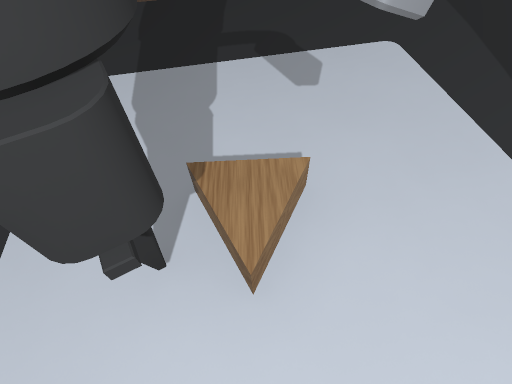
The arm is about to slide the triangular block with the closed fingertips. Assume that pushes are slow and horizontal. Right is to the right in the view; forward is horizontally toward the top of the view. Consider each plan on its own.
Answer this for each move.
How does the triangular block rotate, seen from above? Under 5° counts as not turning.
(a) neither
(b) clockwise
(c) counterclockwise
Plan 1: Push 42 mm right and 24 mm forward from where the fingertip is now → a
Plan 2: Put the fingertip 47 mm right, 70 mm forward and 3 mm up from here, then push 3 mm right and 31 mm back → a
